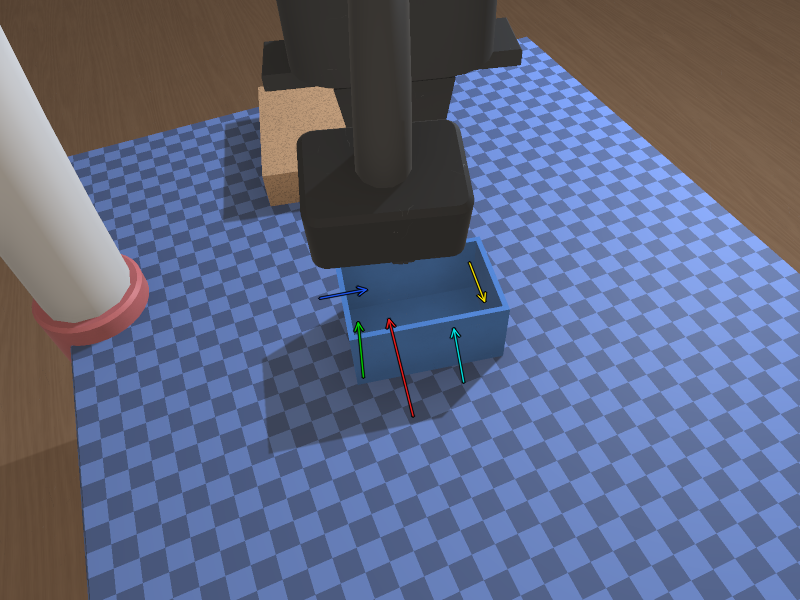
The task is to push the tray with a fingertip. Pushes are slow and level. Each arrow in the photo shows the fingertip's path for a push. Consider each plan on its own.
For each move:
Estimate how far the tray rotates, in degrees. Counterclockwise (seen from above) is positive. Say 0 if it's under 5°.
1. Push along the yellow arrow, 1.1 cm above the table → -22
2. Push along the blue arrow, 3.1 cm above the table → -11
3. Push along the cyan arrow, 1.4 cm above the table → 17
